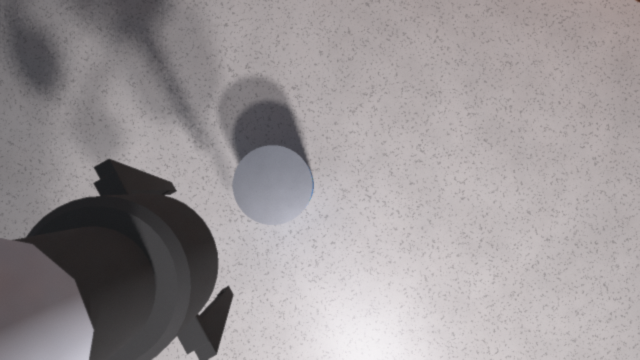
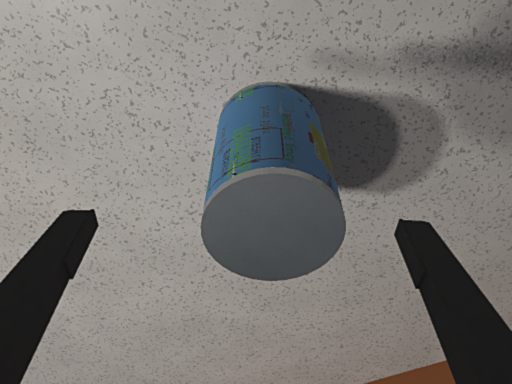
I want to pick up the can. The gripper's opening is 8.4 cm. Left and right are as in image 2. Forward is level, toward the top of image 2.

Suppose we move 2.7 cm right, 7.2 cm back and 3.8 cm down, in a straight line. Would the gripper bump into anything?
No

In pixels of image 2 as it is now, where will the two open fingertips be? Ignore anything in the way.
(219, 282) and (399, 287)
